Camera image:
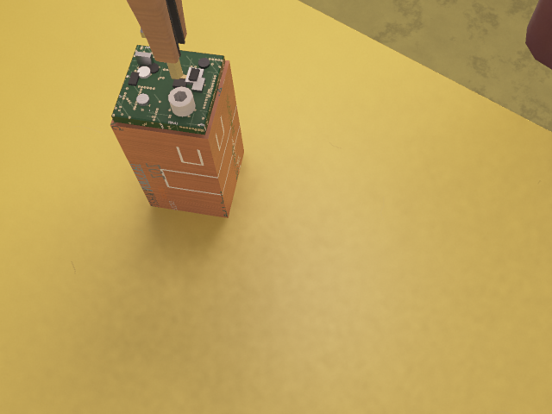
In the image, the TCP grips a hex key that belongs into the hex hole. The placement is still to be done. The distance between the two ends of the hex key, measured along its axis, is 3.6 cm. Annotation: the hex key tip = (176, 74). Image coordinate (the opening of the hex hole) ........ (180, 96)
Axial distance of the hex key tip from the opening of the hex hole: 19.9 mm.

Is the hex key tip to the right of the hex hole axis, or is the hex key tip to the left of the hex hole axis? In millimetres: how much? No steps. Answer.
1.4 mm right

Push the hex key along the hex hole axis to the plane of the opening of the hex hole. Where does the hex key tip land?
(183, 96)

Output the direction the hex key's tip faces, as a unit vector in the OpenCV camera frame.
[0.04, 0.45, 0.89]

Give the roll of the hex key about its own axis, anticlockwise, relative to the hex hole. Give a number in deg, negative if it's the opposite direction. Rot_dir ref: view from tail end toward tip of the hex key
0

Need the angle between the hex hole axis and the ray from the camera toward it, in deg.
38

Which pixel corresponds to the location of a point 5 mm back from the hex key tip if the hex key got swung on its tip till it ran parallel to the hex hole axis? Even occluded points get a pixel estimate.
(175, 68)

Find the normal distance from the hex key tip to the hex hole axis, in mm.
1.6

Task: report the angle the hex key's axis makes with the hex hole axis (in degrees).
1
